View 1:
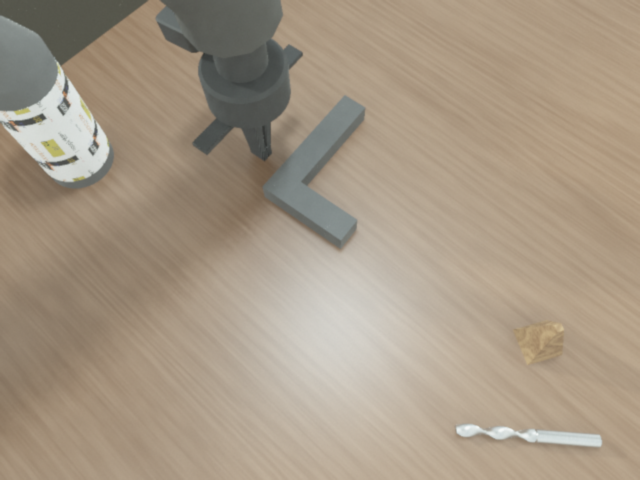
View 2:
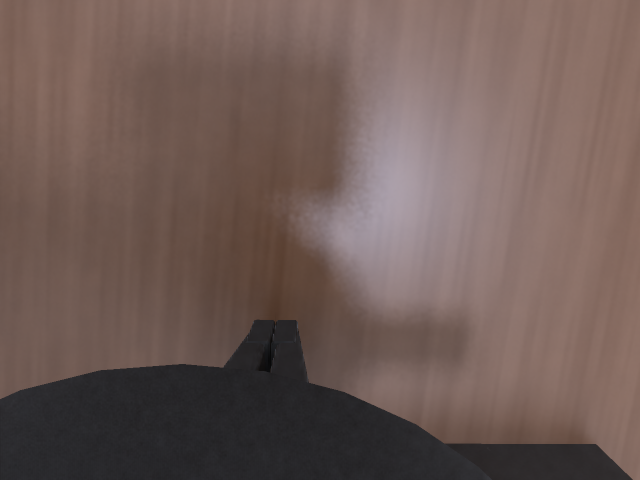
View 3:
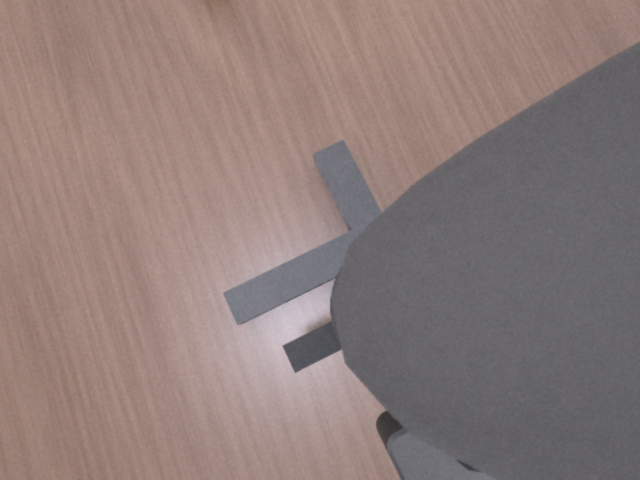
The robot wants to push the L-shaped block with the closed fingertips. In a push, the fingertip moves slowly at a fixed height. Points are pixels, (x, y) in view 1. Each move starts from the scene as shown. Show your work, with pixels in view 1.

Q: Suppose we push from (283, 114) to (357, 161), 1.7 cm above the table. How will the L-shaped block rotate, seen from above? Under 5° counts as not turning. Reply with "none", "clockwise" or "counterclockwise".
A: Center of mass: (317, 172)
Looking along the push, its line passes 3.2 cm left of the center of mass.
Pushing on the left turns it clockwise.
Answer: clockwise

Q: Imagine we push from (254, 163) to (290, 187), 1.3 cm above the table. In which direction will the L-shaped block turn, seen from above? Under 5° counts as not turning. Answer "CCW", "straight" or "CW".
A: Center of mass: (317, 172)
Looking along the push, its line passes 3.1 cm right of the center of mass.
Pushing on the right turns it counterclockwise.
Answer: CCW

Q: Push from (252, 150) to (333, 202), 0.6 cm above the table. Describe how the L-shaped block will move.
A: Center of mass: (317, 172)
Looking along the push, its line passes 1.6 cm right of the center of mass.
Pushing on the right turns it counterclockwise.
Answer: It slides, and turns counterclockwise by about 40° (seen from above).
